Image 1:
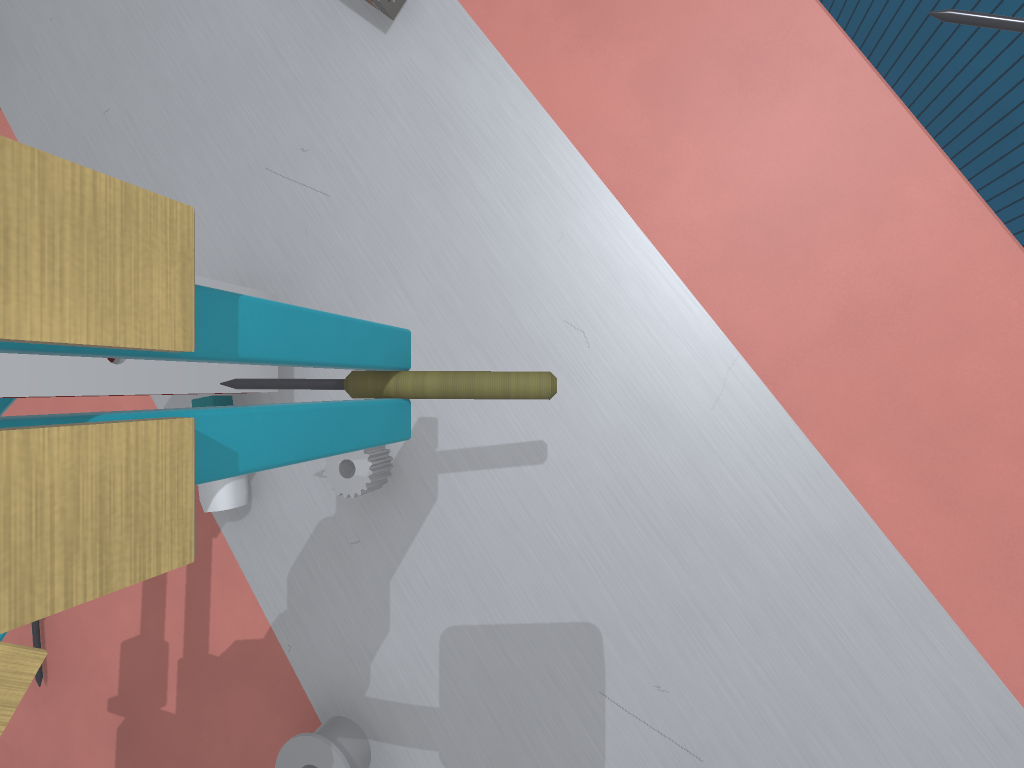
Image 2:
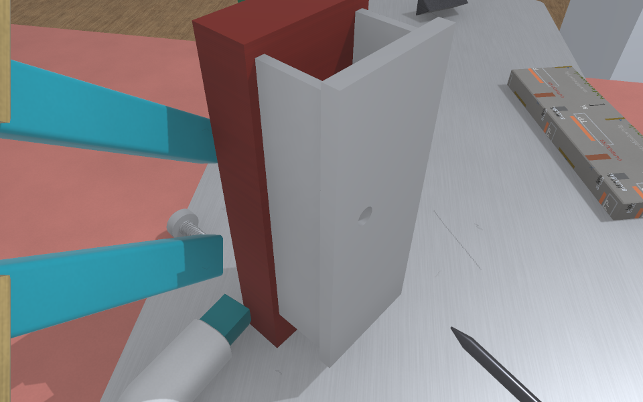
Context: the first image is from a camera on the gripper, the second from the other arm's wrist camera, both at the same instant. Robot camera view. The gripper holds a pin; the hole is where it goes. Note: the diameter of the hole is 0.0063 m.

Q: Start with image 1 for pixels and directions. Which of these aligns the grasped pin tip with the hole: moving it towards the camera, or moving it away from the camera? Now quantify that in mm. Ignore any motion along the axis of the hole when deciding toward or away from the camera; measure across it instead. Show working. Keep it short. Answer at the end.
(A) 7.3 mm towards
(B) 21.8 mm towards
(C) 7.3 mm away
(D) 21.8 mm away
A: Image 1: leading end at (220, 383), hole at (116, 354)
Image 2: leading end at (450, 327), hole at (365, 216)
Let g be the gap along the axis, d the offset away from image 1's camera, and s the offset downward in image 1
s ≈ 9.7 mm
In image 1 it looks 24.7 mm out along the axis: 0.55 g + 0.83 d - 0.04 s = 24.7
In image 2 it looks 31.8 mm out along the axis: 0.92 g + 0.32 d - 0.24 s = 31.8
Solving: g = 34.5 mm, d = 7.3 mm
So: A

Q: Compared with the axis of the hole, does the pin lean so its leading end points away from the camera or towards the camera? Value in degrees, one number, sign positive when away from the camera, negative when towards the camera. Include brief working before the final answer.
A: If it were straight, the pin would be seen about 42° from end-on
It's seen about 58° from end-on
Its rear end leans 58 - 42 = 16° away from the camera, so its leading end points towards the camera
So: -16

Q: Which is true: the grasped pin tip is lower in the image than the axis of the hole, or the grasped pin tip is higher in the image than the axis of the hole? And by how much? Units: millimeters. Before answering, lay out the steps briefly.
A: Leading end at (220, 383), hole at (116, 354)
Gap along the axis ≈ 34.8 mm
Pushed straight in, it lands at (140, 383)
Its miss has a component of 29.6 px down in the image
Scale that way ≈ 3.06 px/mm
Offset = 29.6 / 3.06 = 9.7 mm
So: 9.7 mm lower

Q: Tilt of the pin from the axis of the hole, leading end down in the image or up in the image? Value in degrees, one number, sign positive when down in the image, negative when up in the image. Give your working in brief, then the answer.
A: Leading end at (220, 383)
50 mm back along its center line: (378, 384)
If it were straight, that would be at (357, 383)
The difference has a component of 3.0 px down in the image
At about 3.38 px/mm, that's 3.0 / 3.38 = 0.9 mm
Its rear end leans asin(0.9 / 50) = 1° that way, so its leading end points up in the image
So: -1
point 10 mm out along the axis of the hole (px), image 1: (139, 353)
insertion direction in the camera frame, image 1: [-0.95, 0.00, 0.31]
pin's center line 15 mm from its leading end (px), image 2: (500, 373)
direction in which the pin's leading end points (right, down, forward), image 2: [-0.70, -0.65, 0.28]
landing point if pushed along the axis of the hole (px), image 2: (342, 252)
